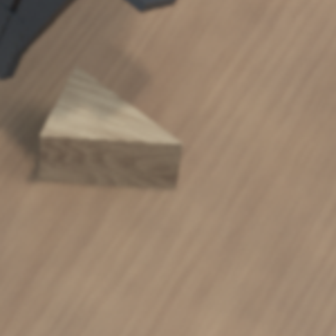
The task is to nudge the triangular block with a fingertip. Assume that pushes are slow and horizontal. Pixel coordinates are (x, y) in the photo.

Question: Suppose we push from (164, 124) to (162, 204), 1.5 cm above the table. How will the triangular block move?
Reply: It slides, and turns clockwise by about 30° (seen from above).
